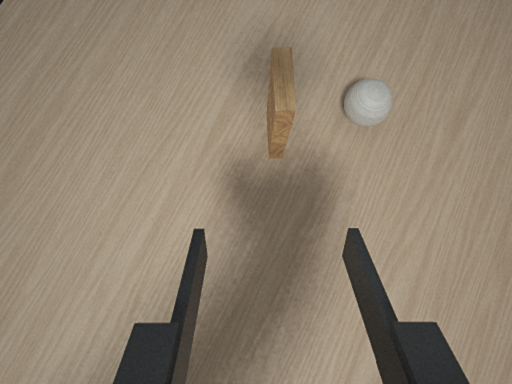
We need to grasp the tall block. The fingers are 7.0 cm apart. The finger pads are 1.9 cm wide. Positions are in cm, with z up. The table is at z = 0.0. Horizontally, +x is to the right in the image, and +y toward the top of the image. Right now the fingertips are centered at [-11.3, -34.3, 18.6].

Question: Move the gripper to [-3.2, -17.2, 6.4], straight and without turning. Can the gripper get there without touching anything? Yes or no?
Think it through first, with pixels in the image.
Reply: Path of the gripper's tip: [275, 242] to [345, 73]
Height above the table: 18.6 cm to 6.4 cm
After 12.7 cm, a finger hits the tall block at [275, 110].
Answer: No
